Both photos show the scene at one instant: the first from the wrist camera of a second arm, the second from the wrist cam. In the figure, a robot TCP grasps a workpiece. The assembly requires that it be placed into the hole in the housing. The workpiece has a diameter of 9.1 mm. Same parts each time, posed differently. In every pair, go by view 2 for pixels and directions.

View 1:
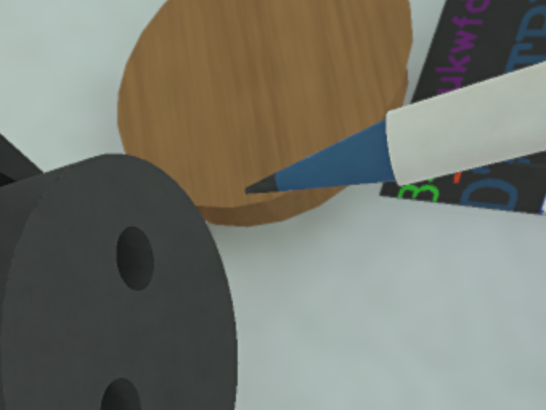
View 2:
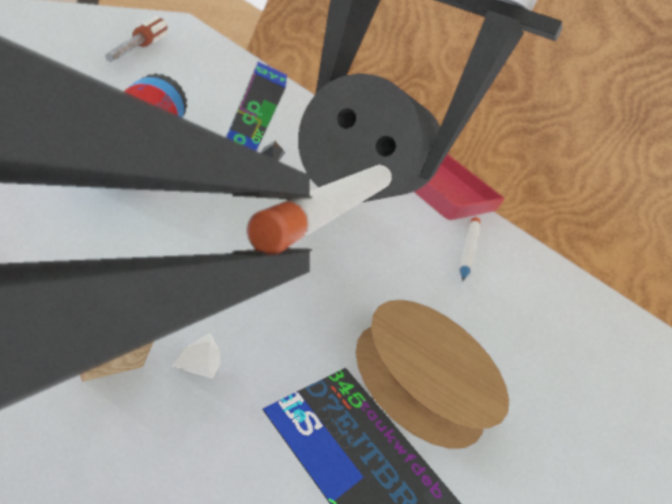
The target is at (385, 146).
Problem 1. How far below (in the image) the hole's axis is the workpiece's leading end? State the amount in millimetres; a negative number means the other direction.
11.9
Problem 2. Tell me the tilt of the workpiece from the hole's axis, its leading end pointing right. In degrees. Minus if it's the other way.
-2

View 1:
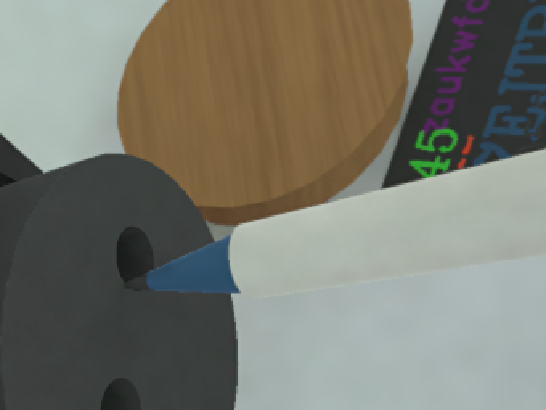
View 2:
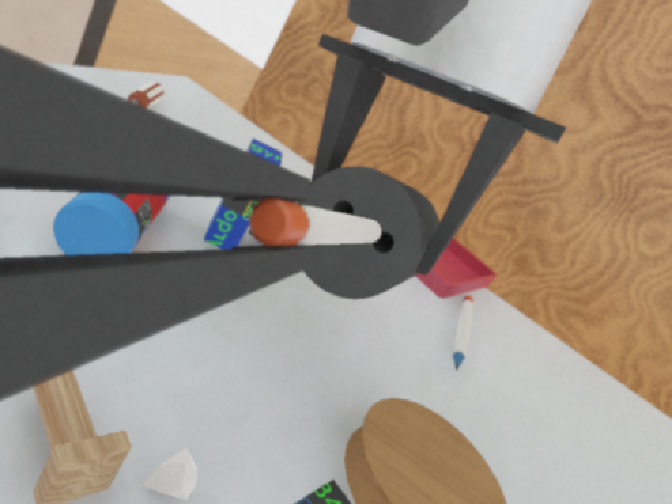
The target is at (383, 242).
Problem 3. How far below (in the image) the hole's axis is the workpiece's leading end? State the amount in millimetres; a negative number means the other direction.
-4.5
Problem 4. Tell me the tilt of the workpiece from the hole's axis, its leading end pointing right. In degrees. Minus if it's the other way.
-3

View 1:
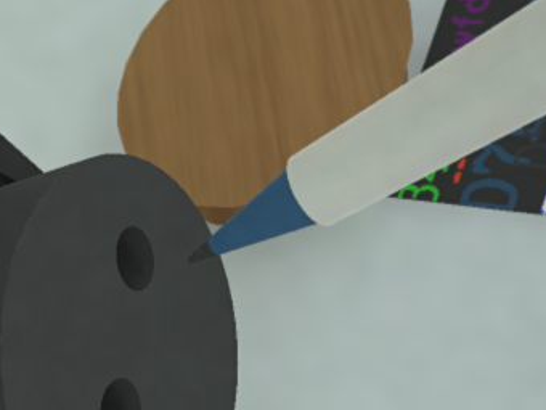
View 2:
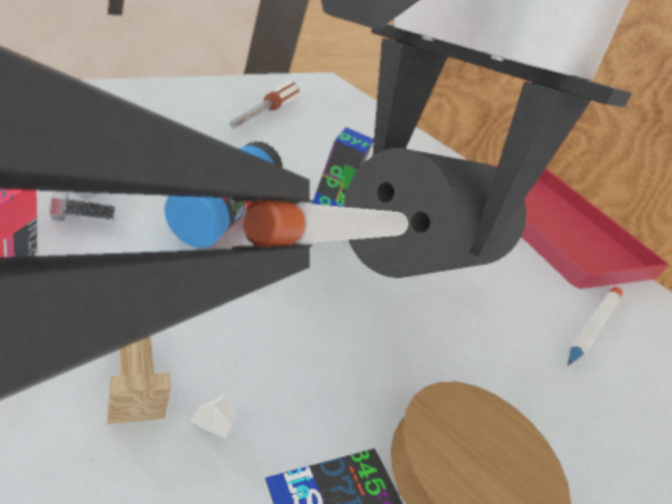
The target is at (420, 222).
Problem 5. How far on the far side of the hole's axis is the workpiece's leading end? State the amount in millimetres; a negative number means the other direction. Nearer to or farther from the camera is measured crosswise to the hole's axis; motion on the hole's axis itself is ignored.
1.7
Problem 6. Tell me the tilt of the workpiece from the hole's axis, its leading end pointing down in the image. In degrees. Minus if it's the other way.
0

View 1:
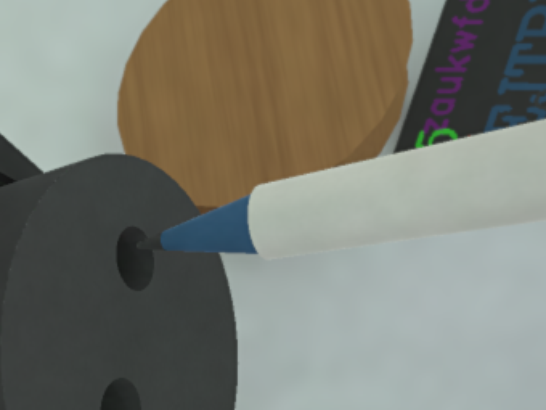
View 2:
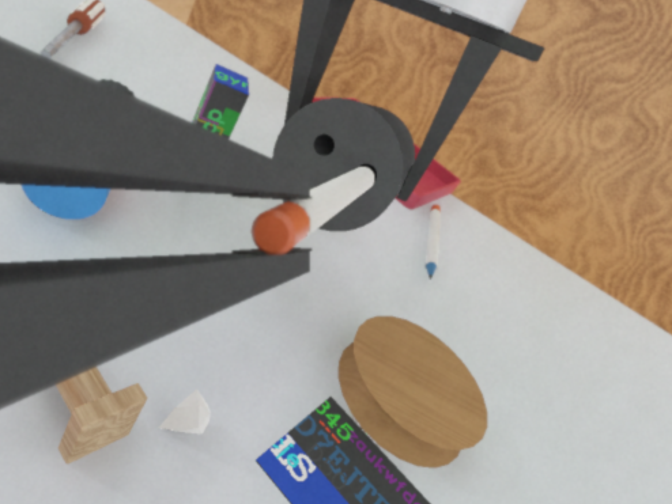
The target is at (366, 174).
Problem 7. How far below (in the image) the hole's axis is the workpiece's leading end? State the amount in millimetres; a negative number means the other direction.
-0.3
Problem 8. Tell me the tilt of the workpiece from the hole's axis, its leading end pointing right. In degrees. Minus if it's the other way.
0

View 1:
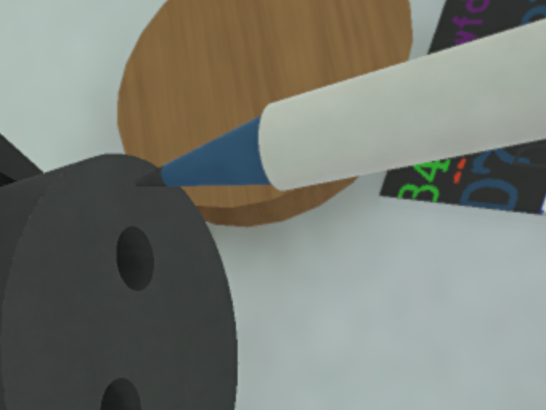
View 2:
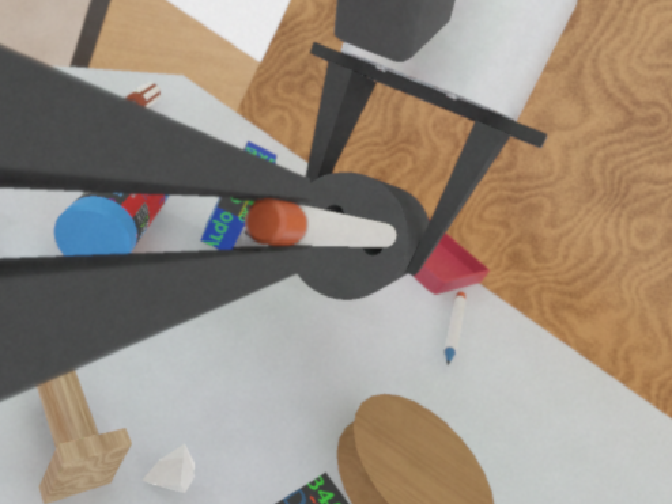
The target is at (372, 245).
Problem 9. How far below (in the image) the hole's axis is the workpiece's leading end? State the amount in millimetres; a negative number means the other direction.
-4.2
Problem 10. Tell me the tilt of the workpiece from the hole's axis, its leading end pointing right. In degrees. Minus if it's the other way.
1

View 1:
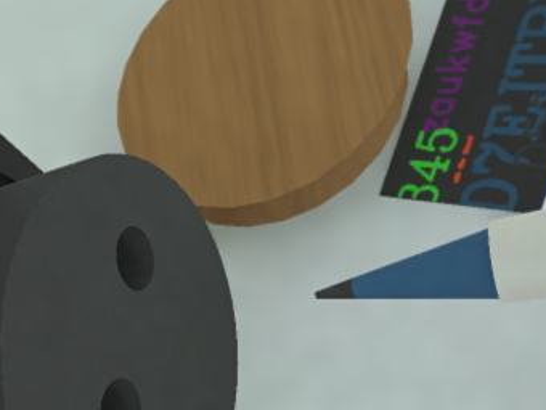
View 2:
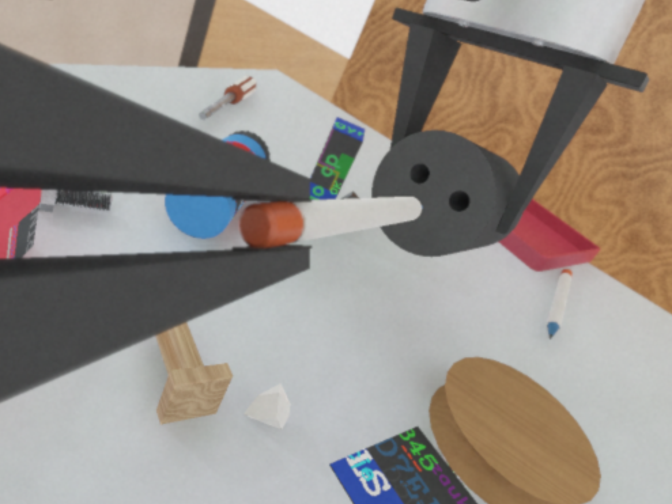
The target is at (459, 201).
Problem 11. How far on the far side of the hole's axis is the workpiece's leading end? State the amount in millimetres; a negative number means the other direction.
8.9
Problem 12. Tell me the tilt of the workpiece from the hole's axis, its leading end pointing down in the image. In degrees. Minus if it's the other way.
-2
